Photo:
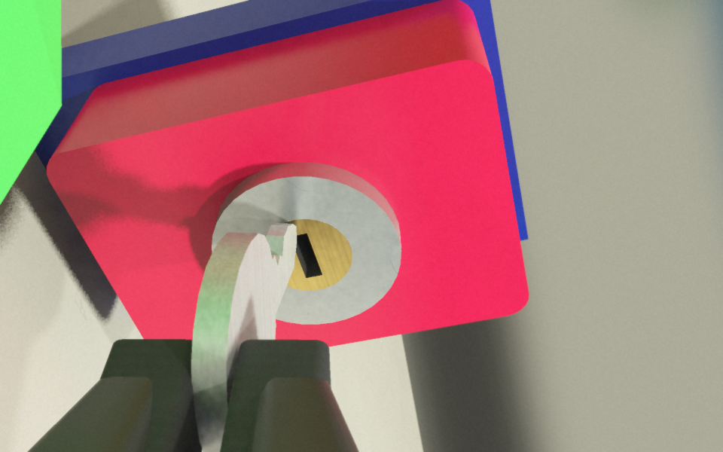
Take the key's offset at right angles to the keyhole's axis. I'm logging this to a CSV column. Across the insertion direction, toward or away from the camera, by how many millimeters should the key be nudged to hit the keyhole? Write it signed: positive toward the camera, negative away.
-4.4
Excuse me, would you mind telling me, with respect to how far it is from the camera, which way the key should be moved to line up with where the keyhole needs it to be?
Farther from the camera
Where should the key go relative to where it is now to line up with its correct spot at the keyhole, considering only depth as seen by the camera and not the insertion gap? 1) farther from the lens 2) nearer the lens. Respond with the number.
1
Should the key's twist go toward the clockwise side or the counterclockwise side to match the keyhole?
counterclockwise
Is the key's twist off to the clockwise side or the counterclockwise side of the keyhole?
clockwise
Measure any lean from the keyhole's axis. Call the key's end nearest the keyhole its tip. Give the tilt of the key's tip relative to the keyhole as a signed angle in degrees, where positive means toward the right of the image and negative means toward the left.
+7°
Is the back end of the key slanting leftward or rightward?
It slants leftward.
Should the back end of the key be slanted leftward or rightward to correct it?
It should be slanted rightward.
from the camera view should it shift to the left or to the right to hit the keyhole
to the right
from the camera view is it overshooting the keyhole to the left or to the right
to the left
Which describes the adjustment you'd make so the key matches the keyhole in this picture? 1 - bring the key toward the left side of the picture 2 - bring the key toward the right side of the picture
2
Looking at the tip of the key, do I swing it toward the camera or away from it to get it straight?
Toward
